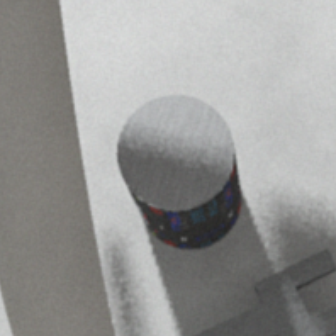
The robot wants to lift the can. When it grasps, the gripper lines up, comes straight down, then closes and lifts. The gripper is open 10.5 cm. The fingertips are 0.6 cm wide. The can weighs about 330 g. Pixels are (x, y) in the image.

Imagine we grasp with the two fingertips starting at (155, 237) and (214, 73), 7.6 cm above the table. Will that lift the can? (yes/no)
yes
